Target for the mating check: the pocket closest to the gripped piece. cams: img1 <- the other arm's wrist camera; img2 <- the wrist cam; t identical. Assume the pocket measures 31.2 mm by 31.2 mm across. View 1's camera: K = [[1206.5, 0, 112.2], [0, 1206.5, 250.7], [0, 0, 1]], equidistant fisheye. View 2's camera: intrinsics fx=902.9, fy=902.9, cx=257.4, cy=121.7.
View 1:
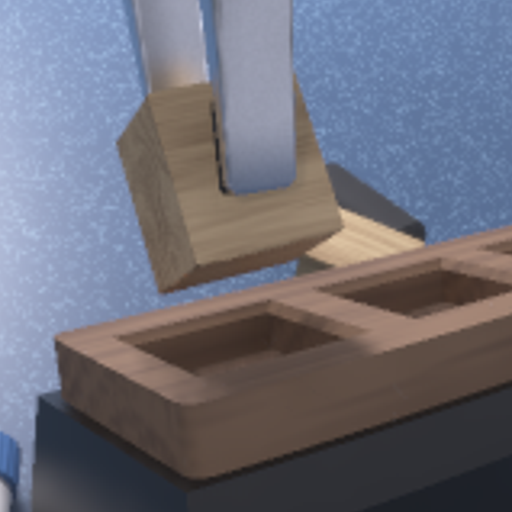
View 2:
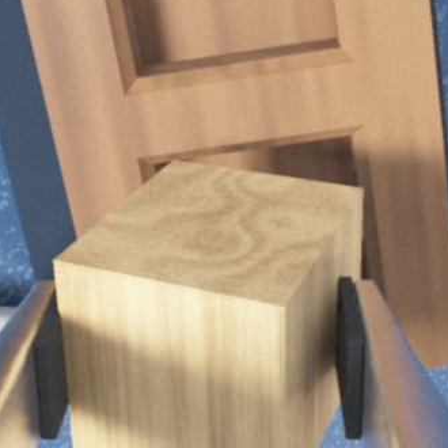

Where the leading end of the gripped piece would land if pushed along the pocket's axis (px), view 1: (255, 330)
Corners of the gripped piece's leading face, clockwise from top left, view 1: (162, 295), (199, 266), (342, 230), (291, 262)
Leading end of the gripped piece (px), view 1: (248, 264)
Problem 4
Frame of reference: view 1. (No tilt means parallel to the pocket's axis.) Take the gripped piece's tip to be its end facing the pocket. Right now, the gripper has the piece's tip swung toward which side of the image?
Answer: Right
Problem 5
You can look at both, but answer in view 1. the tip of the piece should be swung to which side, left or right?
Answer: left
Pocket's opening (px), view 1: (238, 334)
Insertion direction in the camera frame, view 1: [0.12, 0.97, 0.19]
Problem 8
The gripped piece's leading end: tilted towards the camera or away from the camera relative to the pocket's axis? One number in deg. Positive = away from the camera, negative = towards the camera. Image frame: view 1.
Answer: -19
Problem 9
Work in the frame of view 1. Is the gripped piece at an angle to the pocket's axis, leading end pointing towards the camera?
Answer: Yes
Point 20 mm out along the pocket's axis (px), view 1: (227, 228)
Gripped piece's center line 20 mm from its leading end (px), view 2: (209, 336)
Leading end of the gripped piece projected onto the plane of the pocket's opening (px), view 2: (265, 225)
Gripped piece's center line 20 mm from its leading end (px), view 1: (217, 161)
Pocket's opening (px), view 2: (267, 245)
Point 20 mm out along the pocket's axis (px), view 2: (268, 308)
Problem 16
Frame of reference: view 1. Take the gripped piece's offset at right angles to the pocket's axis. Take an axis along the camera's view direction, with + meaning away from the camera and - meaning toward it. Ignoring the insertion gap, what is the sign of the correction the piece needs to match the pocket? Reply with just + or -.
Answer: -
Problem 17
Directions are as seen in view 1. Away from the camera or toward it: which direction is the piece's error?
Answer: Away from the camera.
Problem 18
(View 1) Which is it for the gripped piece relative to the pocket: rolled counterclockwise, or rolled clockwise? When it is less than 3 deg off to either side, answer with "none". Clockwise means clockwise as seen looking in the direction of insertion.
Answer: Clockwise
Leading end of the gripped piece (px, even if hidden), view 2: (266, 261)
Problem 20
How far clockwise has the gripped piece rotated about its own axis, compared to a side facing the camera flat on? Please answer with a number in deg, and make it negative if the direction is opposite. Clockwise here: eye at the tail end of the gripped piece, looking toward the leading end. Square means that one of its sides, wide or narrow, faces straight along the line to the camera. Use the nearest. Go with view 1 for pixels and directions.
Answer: -20
